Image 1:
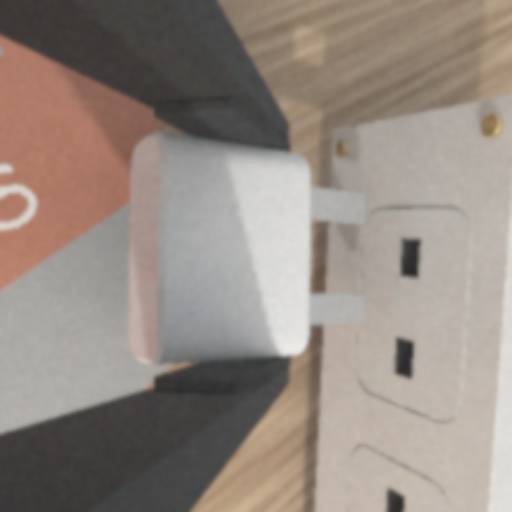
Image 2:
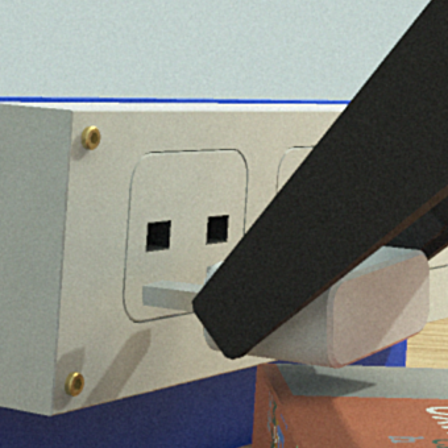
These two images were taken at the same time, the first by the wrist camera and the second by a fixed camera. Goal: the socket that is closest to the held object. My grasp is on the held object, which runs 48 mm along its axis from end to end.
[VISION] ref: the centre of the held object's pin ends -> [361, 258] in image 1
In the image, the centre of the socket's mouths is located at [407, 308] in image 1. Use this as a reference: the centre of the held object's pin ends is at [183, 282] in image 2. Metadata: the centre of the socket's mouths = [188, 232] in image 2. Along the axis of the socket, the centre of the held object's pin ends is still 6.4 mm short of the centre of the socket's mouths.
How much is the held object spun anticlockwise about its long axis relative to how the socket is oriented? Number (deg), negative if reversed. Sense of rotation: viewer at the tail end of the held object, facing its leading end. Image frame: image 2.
5
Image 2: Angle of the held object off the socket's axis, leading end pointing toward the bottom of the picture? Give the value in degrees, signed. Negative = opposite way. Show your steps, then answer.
Leading end at [183, 282]
30 mm back along its center line: [305, 297]
If it were straight, that would be at [306, 300]
The difference has a component of 2.3 px toward the top of the picture
At about 5.08 px/mm, that's 2.3 / 5.08 = 0.5 mm
Its tail end leans asin(0.5 / 30) = 1° that way, so its leading end points toward the bottom of the picture
Final answer: 1
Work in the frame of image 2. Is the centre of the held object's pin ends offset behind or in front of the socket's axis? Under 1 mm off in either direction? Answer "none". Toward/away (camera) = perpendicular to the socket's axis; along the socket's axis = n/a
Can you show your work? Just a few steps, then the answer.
Image 2: leading end at [183, 282], socket at [188, 232]
Image 1: leading end at [361, 258], socket at [407, 308]
Let g be the gap along the axis, d the offset away from image 2's camera, and s the offset downward in image 2
s ≈ 10.5 mm
In image 2 it looks 0.2 mm out along the axis: 0.83 g + 0.56 d - 0.01 s = 0.2
In image 1 it looks -11.5 mm across the axis (down is positive): 0.95 d - 0.31 s = -11.5
Solving: g = 6.2 mm, d = -8.7 mm
Final answer: in front
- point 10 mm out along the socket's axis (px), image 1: [370, 309]
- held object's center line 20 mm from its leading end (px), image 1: [283, 255]
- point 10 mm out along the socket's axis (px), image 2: [227, 237]
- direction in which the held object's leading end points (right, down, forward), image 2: [-0.88, -0.02, 0.48]
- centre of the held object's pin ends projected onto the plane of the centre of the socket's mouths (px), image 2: [158, 278]
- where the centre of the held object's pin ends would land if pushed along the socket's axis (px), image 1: [383, 258]
